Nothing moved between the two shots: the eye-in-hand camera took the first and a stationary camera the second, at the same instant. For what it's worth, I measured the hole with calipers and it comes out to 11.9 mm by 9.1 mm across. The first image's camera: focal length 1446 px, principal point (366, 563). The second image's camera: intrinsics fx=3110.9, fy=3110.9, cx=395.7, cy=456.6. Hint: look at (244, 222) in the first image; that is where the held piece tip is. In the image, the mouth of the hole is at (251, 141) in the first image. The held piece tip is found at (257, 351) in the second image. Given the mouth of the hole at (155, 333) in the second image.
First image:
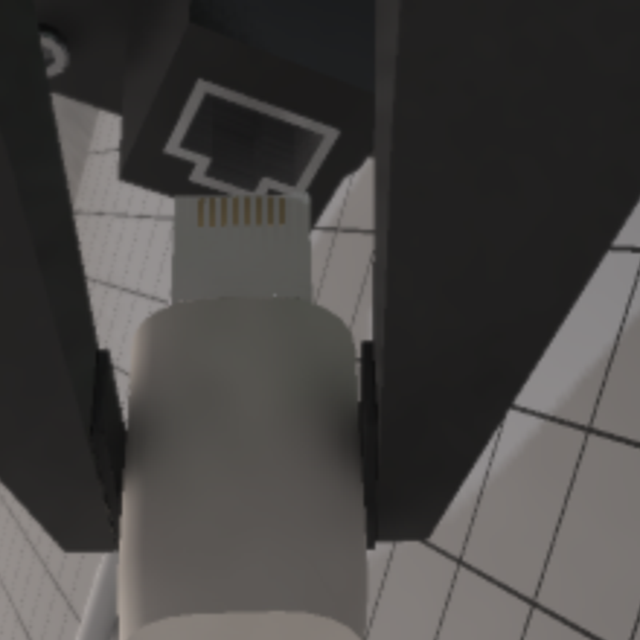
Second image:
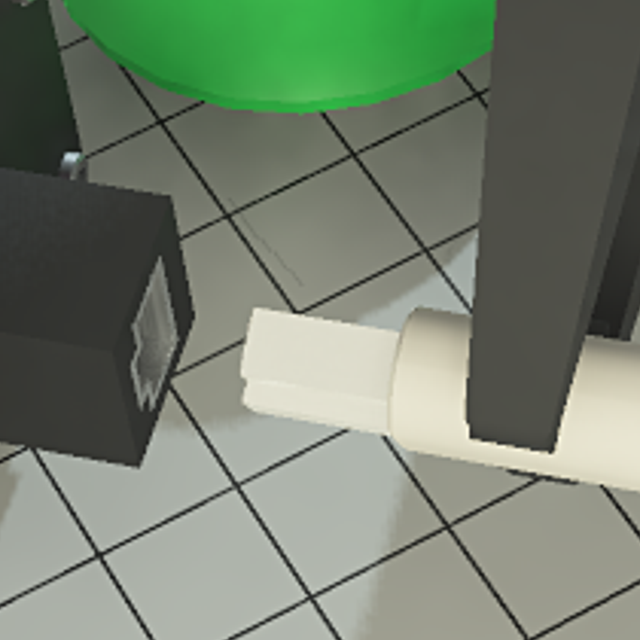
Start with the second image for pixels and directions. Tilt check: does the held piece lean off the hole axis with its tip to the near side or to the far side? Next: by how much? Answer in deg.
0 deg
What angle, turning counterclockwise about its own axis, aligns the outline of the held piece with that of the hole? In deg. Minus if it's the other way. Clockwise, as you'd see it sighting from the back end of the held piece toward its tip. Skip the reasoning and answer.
-26
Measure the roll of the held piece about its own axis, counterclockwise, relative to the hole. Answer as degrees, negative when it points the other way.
+26
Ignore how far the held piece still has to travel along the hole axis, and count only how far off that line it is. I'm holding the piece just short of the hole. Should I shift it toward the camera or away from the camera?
I should shift it away from the camera.
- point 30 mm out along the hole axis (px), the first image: (253, 388)
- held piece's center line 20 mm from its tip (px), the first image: (243, 395)
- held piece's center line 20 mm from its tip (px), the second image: (458, 386)
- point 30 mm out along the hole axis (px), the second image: (454, 386)
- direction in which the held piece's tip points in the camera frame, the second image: [-0.96, -0.17, 0.20]
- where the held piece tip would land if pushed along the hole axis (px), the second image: (153, 333)
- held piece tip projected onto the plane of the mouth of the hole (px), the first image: (244, 142)
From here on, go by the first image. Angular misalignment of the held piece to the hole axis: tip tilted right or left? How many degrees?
0 deg
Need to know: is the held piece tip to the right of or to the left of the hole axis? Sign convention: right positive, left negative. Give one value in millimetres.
-0.7
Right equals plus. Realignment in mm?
0.7 mm
